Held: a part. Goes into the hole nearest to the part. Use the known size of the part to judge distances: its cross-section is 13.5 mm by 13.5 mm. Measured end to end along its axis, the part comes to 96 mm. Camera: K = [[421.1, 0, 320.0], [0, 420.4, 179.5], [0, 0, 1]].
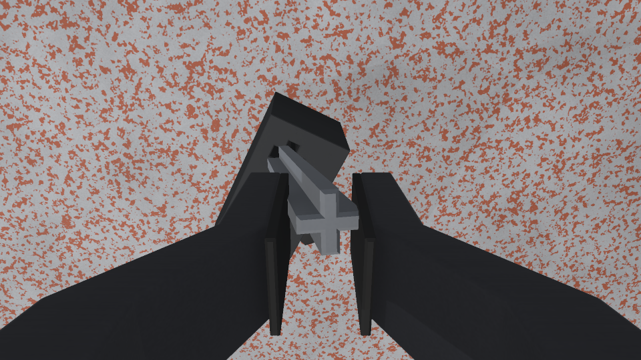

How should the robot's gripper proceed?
Swing the part's tail end 6 degrees left and 14 degrees farther from the camera, pivoting on its leading end. Roll it 27 degrees clockwise, as seen from its tail end. Shift the part 1.5 mm right and 3.2 mm farther from the camera. Then push it straight in.
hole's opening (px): (287,157)
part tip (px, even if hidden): (283,161)
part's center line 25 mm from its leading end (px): (290,170)
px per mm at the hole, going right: 2.2
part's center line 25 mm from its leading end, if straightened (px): (282,186)
